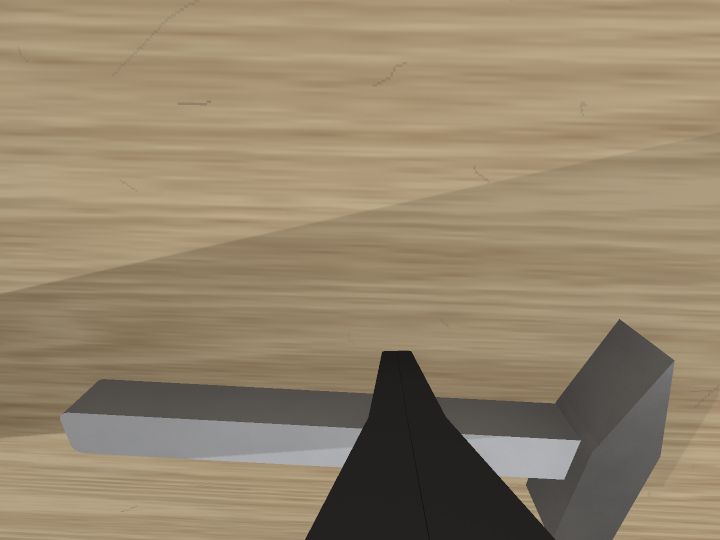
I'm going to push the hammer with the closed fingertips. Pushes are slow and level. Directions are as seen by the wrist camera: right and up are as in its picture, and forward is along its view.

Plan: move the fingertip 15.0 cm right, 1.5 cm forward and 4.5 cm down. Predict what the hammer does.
It slides, and turns clockwise by about 55° (seen from above).
